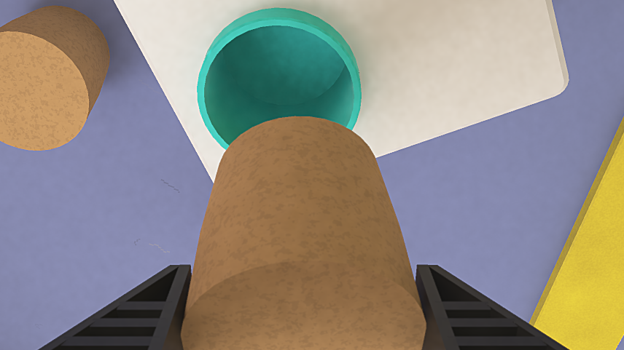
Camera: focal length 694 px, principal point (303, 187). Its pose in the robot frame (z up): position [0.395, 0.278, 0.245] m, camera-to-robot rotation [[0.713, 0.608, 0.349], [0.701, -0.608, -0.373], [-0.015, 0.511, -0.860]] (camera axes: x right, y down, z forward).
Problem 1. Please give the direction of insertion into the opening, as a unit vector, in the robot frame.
[0.00, 0.00, -1.00]

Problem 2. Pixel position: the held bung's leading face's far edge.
(291, 235)

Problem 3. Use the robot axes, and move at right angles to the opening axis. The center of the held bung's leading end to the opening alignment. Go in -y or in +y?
-y

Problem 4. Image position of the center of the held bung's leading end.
(298, 180)

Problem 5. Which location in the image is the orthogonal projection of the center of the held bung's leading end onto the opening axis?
(270, 177)

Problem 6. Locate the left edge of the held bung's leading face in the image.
(217, 177)

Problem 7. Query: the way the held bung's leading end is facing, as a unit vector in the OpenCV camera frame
[-0.03, -0.68, 0.73]

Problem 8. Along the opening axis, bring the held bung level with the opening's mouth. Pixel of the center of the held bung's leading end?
(301, 101)

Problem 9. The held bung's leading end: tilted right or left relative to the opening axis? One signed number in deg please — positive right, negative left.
-4

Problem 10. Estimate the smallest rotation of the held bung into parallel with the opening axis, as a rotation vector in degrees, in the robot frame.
[-7, -10, 0]

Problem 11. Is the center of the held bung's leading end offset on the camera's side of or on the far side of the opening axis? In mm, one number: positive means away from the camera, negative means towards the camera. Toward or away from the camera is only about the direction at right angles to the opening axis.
0.3

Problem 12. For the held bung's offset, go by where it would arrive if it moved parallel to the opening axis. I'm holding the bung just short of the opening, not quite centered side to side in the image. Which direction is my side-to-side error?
Rightward.

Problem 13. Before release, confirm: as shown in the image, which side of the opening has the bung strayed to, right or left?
Right

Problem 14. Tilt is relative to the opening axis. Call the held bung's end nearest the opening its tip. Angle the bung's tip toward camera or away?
away

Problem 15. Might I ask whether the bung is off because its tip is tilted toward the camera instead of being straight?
Yes

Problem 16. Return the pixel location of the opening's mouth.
(279, 98)

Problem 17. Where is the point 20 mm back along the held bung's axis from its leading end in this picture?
(301, 265)

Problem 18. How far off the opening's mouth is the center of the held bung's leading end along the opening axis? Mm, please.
35.4 mm
